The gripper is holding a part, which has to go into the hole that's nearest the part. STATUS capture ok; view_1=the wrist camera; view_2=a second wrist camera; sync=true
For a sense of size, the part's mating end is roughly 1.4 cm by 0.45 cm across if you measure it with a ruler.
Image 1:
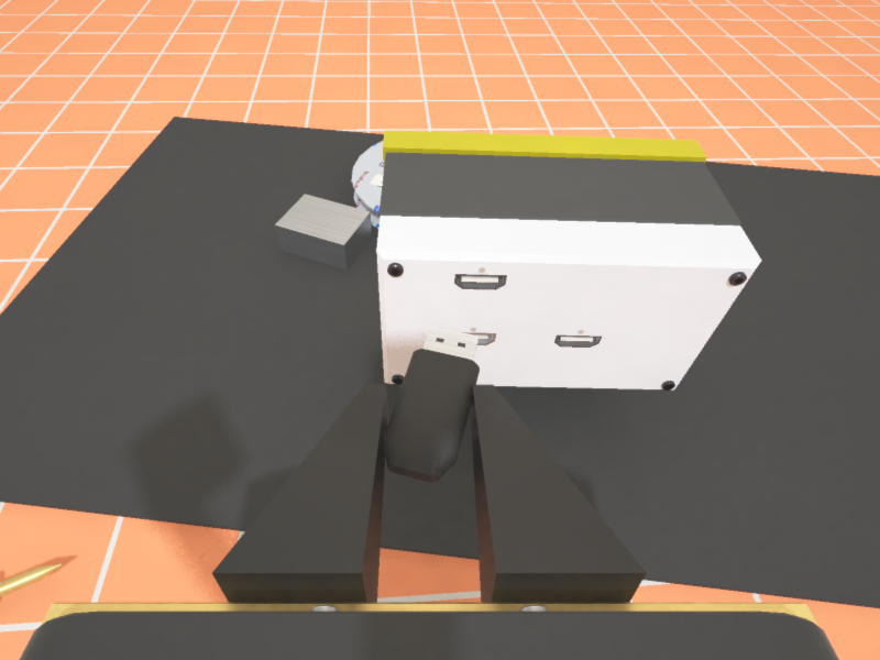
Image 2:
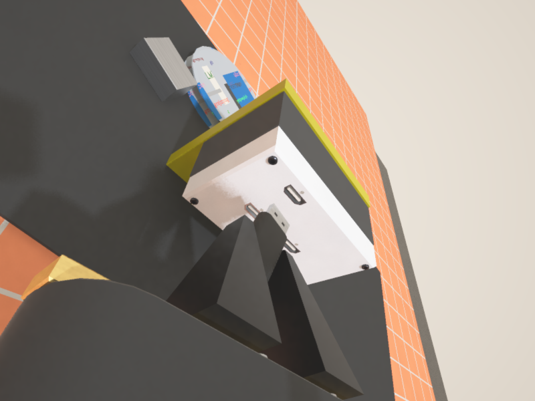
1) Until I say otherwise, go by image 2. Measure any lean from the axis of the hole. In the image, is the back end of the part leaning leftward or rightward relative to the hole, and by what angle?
Leftward, 14°

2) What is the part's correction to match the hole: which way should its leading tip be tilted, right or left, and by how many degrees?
Left, 14 degrees

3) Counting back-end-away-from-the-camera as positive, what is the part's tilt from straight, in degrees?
-8 degrees

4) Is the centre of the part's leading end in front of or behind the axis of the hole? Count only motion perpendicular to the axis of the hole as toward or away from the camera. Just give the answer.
In front

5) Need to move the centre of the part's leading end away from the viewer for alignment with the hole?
Yes

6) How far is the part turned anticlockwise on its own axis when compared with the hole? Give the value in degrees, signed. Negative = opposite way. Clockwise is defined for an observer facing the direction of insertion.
2
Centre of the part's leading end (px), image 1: (454, 335)
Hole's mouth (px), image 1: (480, 282)
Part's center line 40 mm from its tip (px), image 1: (414, 464)
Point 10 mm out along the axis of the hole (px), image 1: (482, 305)
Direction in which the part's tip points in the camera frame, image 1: [0.27, -0.79, 0.56]
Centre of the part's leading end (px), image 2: (278, 215)
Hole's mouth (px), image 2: (293, 195)
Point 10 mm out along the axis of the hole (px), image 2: (293, 209)
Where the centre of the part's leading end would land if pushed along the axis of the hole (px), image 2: (281, 187)
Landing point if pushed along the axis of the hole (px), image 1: (452, 286)
